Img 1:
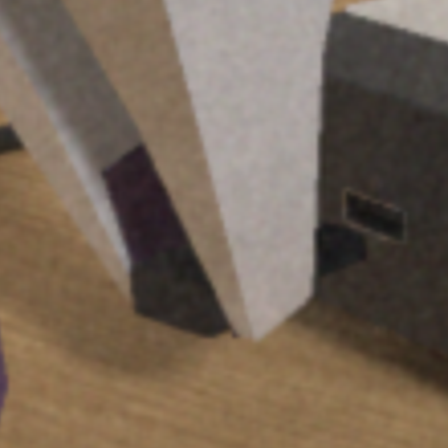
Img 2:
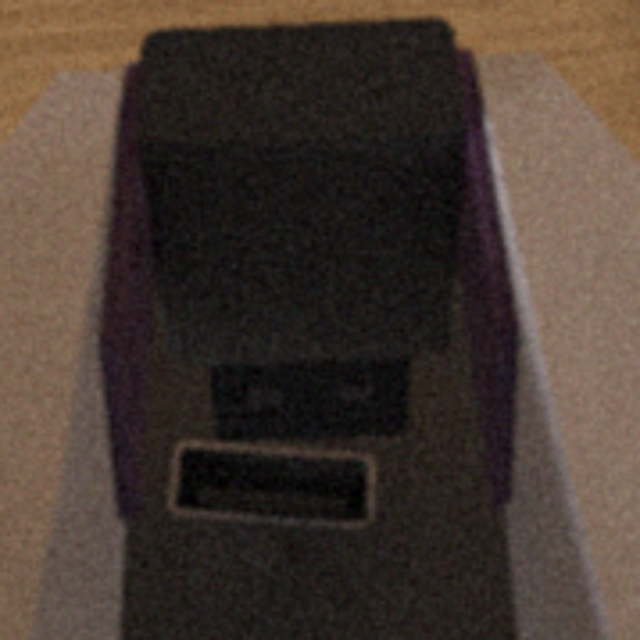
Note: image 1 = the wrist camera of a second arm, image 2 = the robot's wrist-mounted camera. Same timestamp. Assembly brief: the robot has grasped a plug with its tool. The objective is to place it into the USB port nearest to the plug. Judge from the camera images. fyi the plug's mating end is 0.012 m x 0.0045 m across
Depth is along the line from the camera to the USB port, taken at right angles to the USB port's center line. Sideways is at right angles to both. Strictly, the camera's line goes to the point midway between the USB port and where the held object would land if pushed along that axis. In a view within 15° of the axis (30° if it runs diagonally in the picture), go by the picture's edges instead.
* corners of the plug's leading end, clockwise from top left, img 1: x=305, y=216, x=366, y=231, x=367, y=259, x=307, y=244
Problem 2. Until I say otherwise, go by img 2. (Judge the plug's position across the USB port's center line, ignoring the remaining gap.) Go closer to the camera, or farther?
Closer.
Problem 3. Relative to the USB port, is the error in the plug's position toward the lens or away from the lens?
Away from the lens
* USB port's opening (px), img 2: x=272, y=484
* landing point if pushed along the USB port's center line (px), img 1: x=364, y=228
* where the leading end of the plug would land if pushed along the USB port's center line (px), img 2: x=306, y=454
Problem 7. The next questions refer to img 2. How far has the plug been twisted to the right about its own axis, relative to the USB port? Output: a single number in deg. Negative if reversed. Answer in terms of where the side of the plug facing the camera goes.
5
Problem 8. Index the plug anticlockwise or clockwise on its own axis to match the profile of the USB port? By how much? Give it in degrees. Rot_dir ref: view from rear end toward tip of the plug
5° clockwise
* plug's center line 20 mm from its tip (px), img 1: x=240, y=274
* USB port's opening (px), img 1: x=374, y=216
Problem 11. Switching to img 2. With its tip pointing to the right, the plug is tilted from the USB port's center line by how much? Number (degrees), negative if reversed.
4
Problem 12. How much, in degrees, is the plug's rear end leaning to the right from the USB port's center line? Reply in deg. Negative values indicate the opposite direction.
-4
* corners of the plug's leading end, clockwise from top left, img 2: x=215, y=384, x=404, y=376, x=408, y=436, x=215, y=444
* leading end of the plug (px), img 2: x=311, y=410
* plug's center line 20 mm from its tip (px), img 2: x=305, y=231
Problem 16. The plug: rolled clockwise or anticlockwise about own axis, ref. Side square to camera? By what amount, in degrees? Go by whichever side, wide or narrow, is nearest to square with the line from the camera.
0°
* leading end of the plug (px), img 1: x=336, y=237
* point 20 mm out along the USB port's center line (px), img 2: x=285, y=324
